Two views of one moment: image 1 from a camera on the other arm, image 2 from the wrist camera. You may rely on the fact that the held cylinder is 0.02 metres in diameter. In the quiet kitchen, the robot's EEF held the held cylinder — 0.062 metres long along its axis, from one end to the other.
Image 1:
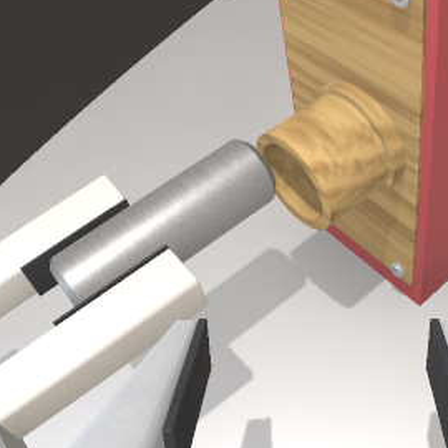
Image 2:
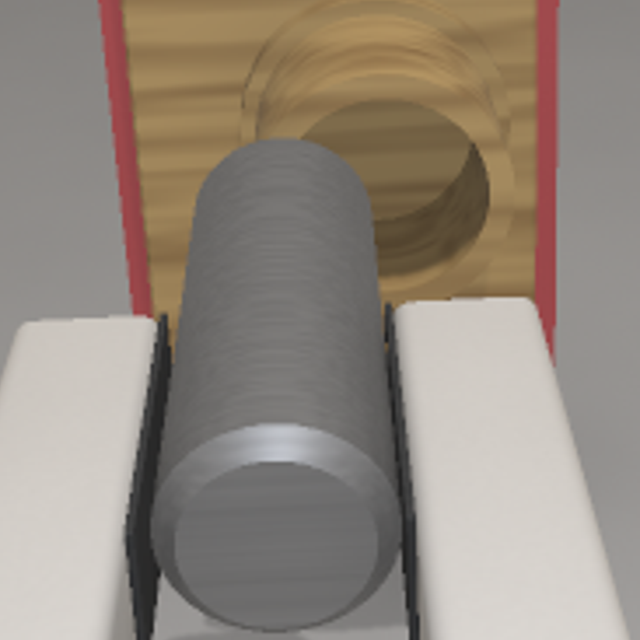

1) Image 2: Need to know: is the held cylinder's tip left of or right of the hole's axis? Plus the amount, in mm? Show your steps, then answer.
Leading end at [283, 212], hole at [383, 198]
Gap along the axis ≈ 2.7 mm
Pushed straight in, it lands at [283, 202]
Its miss has a component of 100.4 px left
Scale that way ≈ 8.72 px/mm
Offset = 100.4 / 8.72 = 11.5 mm
Answer: left, 11.5 mm
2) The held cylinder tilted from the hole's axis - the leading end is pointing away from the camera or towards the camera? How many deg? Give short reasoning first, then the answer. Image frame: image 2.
Leading end at [283, 212]
50 mm back along its center line: [278, 461]
If it were straight, that would be at [278, 461]
The difference has a component of 0.0 px away from the camera
At about 9.96 px/mm, that's 0.0 / 9.96 = 0.0 mm
Its rear end leans asin(0.0 / 50) = 0° that way
Answer: 0 deg
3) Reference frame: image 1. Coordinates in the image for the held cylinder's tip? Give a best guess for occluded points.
[257, 166]
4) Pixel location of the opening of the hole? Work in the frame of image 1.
[291, 183]
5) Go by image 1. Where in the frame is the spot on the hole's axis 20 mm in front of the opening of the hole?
[232, 224]
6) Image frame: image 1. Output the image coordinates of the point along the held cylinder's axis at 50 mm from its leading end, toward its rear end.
[104, 269]
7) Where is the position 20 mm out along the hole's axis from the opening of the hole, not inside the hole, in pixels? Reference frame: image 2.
[393, 278]
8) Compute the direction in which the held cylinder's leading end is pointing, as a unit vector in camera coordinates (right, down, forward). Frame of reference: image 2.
[-0.04, -0.40, 0.92]
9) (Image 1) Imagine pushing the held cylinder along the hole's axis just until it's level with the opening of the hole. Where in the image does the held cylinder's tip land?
[265, 161]
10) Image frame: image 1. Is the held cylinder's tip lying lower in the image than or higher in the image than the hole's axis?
higher
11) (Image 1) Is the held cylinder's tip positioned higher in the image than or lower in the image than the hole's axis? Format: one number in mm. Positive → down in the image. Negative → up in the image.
-9.0
